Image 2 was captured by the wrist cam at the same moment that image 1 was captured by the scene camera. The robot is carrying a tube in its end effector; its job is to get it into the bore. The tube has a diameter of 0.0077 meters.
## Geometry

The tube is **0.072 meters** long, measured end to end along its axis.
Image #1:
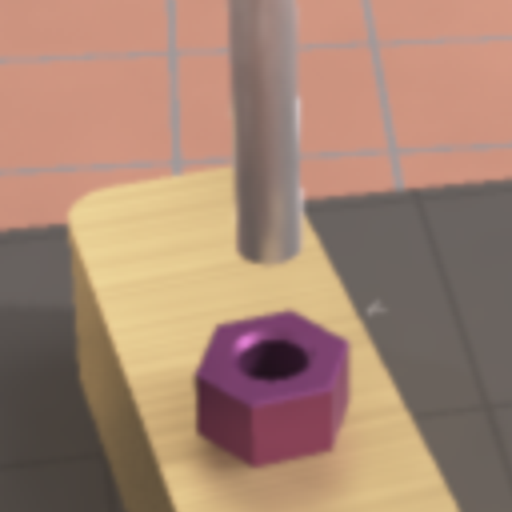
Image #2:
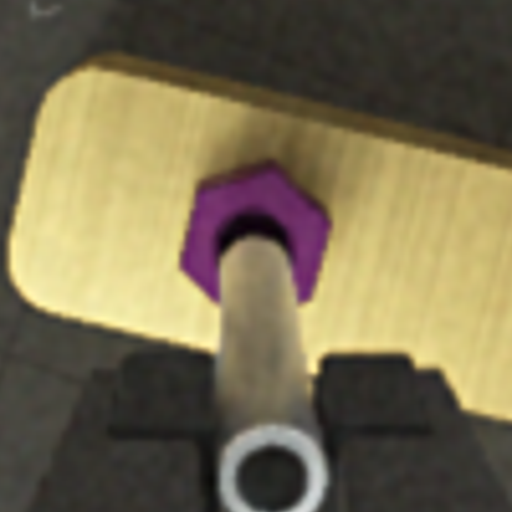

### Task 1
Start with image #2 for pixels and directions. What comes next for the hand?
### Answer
It's lined up and straight, so push it straight in.
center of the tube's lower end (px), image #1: x=269, y=246
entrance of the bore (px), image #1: x=272, y=354
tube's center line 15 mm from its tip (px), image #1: x=265, y=136
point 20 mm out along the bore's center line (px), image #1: x=270, y=216
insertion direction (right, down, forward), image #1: [-0.04, 0.88, 0.48]
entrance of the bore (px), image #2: x=254, y=247
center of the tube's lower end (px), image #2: x=255, y=272
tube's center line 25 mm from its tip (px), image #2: x=259, y=325
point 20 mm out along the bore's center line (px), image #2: x=255, y=282
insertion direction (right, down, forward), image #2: [-0.07, -0.18, 0.98]
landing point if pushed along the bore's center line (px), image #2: x=254, y=245
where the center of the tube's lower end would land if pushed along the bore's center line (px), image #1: x=271, y=355
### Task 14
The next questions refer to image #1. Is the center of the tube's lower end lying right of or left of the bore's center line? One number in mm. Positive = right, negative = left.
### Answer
0
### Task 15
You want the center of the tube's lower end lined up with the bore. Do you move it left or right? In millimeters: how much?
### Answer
0 mm
